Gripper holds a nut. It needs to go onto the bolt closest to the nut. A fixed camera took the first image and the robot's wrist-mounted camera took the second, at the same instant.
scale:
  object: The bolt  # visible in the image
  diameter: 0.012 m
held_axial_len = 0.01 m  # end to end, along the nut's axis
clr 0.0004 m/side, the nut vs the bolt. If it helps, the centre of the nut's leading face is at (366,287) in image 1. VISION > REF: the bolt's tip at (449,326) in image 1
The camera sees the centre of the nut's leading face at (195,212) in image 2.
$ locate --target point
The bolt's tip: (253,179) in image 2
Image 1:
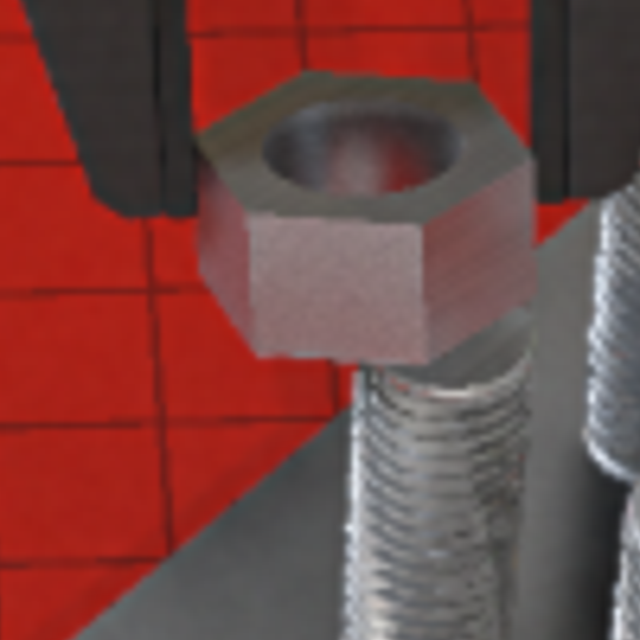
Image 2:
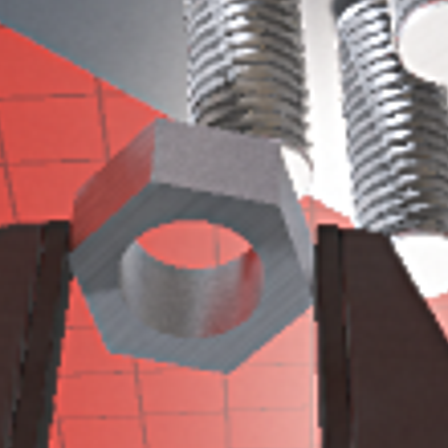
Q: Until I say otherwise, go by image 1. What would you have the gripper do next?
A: Tilt the nut's back end 5° right and 18° towards the camera, pivoting on its leading end. Shift the nut 5.5 mm right. Then push it straight on.
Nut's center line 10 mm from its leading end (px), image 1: (362,149)
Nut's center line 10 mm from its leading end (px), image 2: (191,279)
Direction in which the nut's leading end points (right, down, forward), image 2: [0.01, -0.52, 0.85]
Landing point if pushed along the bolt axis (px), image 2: (193,180)
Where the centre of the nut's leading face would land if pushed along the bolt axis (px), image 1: (364,325)
